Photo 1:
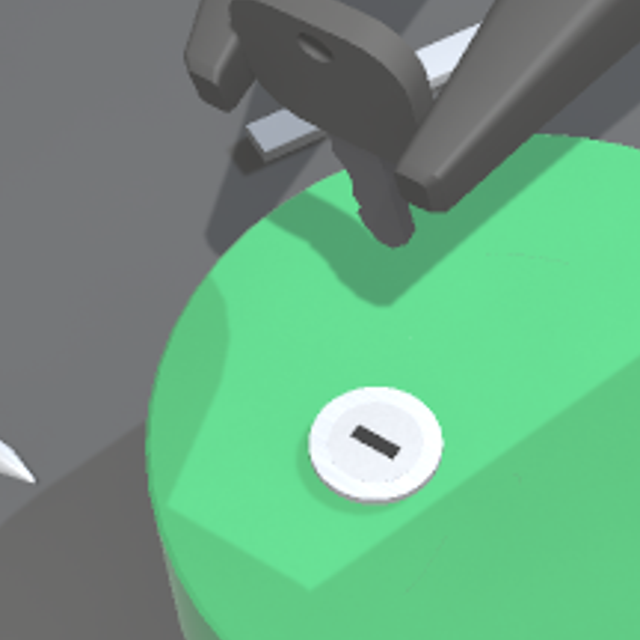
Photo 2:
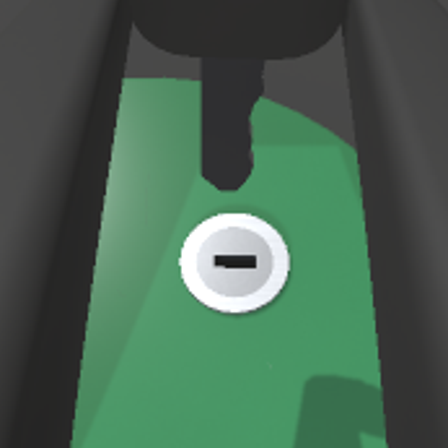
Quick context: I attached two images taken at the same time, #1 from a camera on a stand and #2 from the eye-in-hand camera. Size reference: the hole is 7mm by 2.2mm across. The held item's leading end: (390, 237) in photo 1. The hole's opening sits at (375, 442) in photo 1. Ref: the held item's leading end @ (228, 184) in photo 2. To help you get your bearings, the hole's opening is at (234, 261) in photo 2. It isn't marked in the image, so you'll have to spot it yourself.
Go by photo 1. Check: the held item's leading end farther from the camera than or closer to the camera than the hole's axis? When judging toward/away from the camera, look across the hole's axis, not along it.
Farther
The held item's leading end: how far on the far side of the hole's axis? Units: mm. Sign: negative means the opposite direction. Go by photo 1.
1
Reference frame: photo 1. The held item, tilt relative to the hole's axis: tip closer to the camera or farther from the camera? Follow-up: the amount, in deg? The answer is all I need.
Farther, 12 deg
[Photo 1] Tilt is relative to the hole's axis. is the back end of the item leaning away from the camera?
no
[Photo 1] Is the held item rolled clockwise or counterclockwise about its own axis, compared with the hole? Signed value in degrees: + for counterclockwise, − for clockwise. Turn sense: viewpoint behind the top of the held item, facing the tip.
1
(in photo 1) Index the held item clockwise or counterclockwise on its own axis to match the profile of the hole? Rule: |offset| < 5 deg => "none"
none
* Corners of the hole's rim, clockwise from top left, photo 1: (358, 424), (402, 448), (392, 460), (349, 436)
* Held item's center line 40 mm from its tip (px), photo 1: (321, 29)
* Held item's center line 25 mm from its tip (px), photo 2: (235, 32)
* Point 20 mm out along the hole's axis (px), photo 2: (235, 223)
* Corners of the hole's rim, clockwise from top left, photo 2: (213, 254), (255, 255), (255, 268), (213, 267)
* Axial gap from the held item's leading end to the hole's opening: 40 mm
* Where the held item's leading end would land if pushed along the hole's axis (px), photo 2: (228, 272)
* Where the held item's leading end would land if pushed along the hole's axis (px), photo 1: (389, 434)
